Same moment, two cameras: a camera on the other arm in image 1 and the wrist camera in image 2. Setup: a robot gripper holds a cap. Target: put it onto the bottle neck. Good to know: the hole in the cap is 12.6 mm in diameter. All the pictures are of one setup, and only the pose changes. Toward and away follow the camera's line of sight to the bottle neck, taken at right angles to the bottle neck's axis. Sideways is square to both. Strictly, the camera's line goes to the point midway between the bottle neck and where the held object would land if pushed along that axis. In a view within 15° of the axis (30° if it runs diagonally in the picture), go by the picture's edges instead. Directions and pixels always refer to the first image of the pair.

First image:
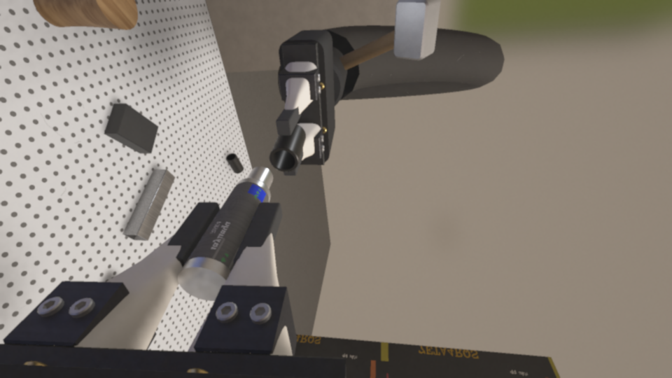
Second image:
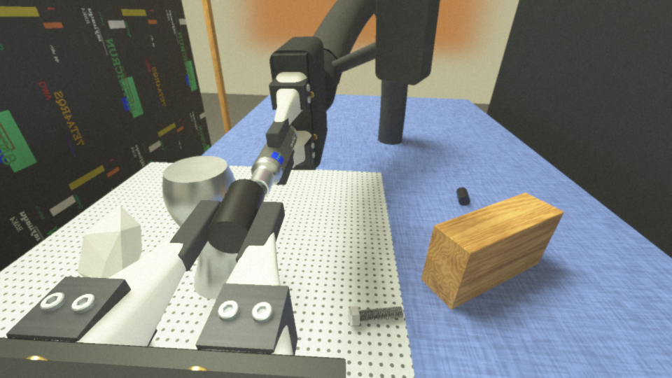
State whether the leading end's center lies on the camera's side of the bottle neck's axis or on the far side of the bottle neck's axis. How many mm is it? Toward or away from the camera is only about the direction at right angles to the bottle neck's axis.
4.7 mm to the camera's side

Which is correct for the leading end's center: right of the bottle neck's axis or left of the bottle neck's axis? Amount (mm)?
6.4 mm right
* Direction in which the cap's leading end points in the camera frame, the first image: [-0.07, 0.63, -0.77]

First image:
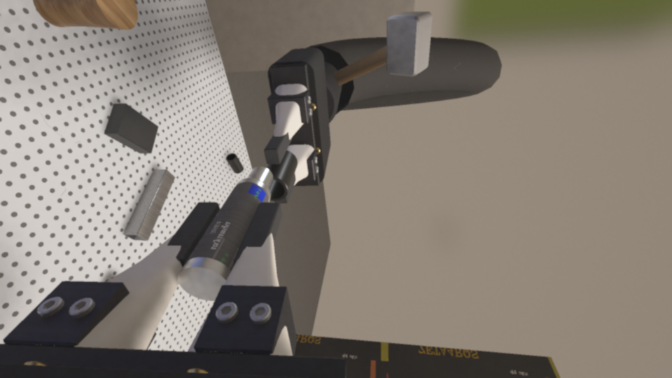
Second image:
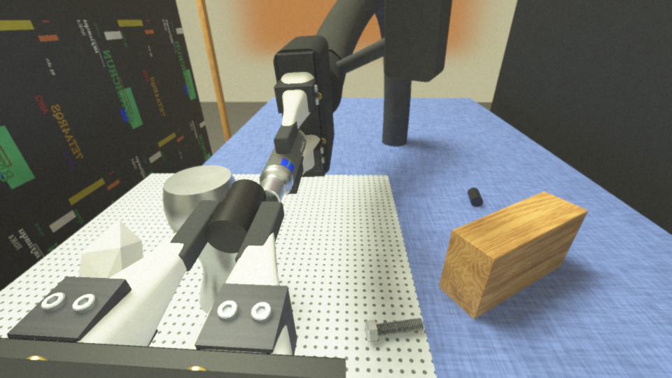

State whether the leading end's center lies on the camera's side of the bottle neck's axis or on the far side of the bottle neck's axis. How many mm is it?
5.1 mm to the far side

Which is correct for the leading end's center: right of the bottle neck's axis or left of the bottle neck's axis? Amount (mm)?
7.7 mm right
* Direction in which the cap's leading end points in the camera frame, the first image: [-0.08, 0.59, -0.81]

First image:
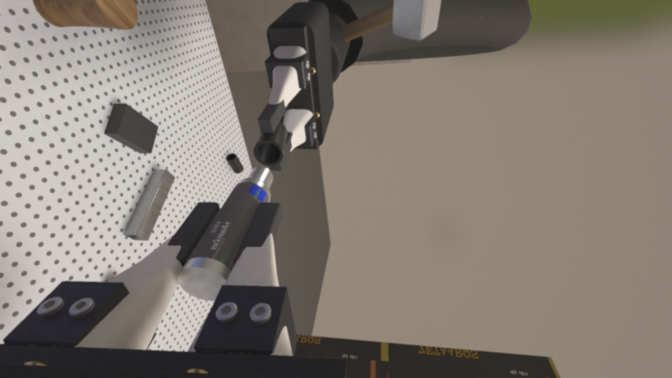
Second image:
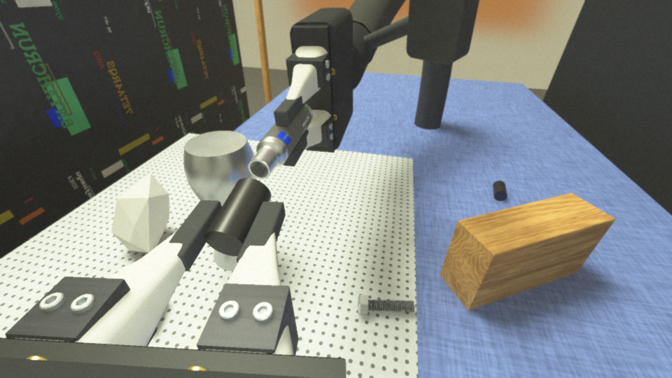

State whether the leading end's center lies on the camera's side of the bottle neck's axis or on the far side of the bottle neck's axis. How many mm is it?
3.9 mm to the camera's side

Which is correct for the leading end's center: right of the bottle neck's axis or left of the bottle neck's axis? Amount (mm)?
2.7 mm left
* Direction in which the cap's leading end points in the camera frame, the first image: [0.06, 0.56, -0.82]

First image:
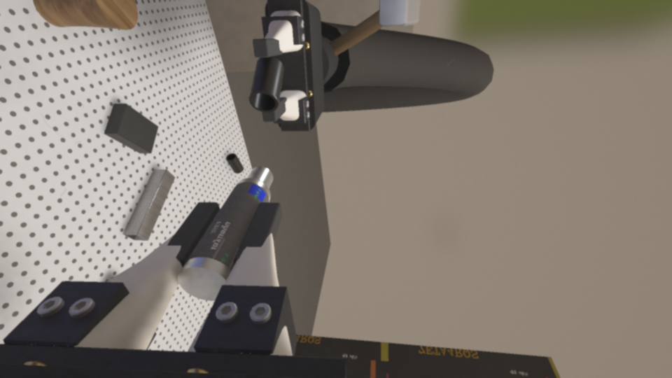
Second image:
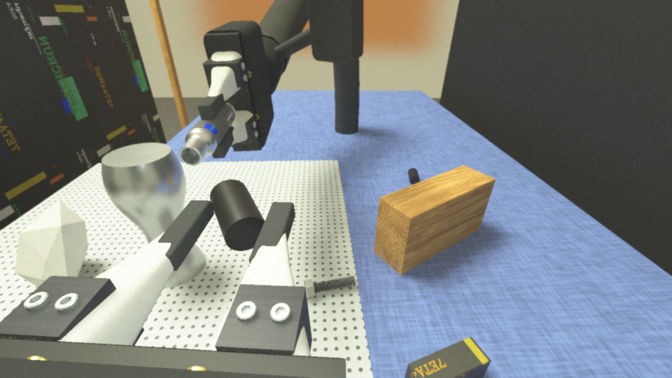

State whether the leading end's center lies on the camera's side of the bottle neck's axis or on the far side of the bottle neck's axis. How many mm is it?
19.2 mm to the camera's side

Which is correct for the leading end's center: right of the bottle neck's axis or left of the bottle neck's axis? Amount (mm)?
19.8 mm left
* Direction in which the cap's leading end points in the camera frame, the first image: [-0.01, 0.87, -0.49]
